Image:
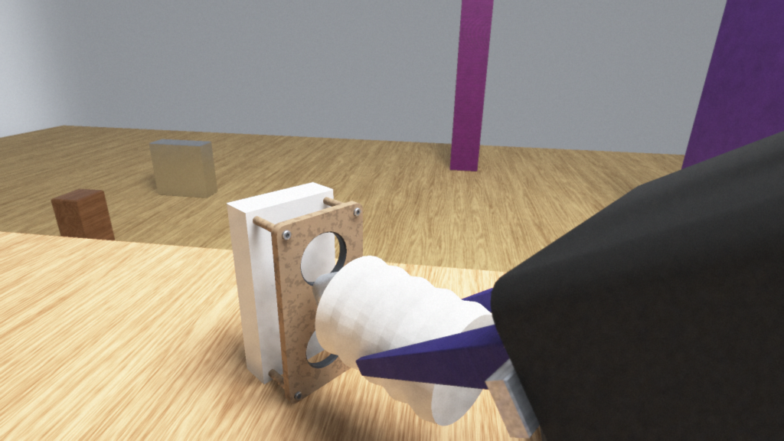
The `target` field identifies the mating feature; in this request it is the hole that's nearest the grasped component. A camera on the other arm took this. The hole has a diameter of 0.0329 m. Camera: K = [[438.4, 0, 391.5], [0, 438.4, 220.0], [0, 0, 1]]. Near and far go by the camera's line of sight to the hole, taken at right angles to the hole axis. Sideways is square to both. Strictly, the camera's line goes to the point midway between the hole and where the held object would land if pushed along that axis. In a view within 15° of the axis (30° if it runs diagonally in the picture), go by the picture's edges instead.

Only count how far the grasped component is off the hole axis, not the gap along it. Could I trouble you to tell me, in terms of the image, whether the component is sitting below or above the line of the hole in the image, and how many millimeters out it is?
Below, 14.2 mm
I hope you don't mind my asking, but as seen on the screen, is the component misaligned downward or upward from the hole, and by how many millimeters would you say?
Downward, 14.2 mm
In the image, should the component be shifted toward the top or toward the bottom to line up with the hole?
Toward the top
